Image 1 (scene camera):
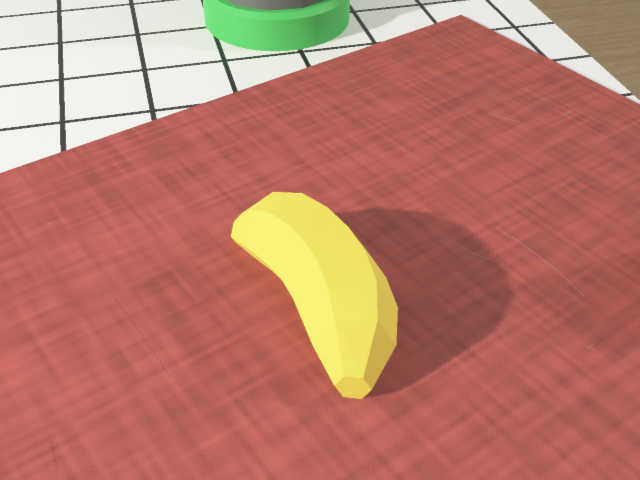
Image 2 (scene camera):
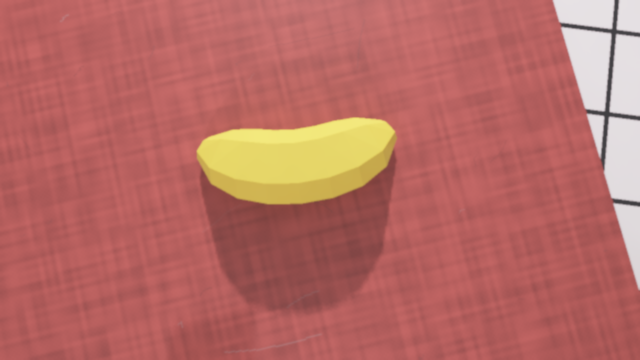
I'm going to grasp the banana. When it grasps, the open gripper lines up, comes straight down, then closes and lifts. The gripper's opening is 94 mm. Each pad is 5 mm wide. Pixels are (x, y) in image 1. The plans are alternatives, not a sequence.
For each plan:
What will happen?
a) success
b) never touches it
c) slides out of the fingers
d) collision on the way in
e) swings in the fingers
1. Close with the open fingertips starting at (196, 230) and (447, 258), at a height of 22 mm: c
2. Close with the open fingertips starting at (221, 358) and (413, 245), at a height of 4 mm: a
